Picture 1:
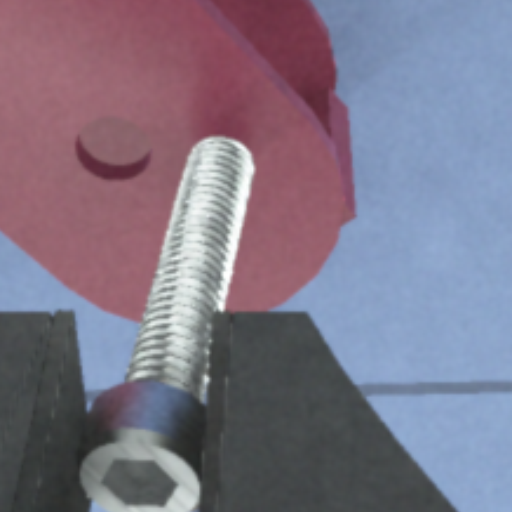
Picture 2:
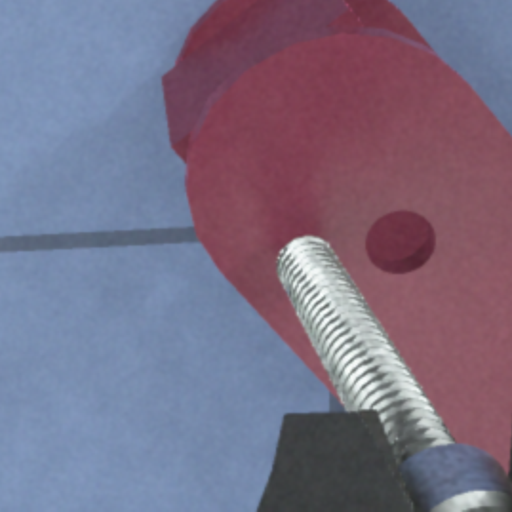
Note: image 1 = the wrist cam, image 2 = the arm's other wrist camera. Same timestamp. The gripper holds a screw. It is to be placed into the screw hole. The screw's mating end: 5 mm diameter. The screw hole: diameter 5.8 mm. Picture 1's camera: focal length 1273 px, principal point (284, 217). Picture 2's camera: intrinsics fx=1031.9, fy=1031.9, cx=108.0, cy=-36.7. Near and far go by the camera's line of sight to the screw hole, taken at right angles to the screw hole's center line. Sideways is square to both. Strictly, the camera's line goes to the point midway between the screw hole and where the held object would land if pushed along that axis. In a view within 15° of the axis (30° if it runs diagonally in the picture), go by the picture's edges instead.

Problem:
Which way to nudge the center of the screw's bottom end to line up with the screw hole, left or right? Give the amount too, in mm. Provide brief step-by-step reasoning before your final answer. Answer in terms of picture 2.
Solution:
Leading end at (304, 262), screw hole at (400, 242)
Gap along the axis ≈ 2.2 mm
Pushed straight in, it lands at (299, 248)
Its miss has a component of 94.6 px left
Scale that way ≈ 12.16 px/mm
Offset = 94.6 / 12.16 = 7.8 mm
=> 7.8 mm right
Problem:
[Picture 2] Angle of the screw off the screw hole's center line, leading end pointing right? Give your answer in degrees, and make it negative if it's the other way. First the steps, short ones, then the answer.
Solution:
Leading end at (304, 262)
20 mm back along its center line: (399, 426)
If it were straight, that would be at (363, 433)
The difference has a component of 35.2 px right
At about 16.15 px/mm, that's 35.2 / 16.15 = 2.2 mm
Its back end leans asin(2.2 / 20) = 6° that way, so its leading end points left
=> -6
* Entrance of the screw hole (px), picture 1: (113, 149)
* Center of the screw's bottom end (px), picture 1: (221, 162)
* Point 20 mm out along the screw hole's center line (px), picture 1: (80, 328)
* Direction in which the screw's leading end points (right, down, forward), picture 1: [0.11, -0.61, 0.78]
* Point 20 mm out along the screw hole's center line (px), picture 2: (485, 402)
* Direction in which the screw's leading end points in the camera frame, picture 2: [-0.11, -0.23, 0.97]
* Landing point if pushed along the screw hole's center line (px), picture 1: (223, 145)
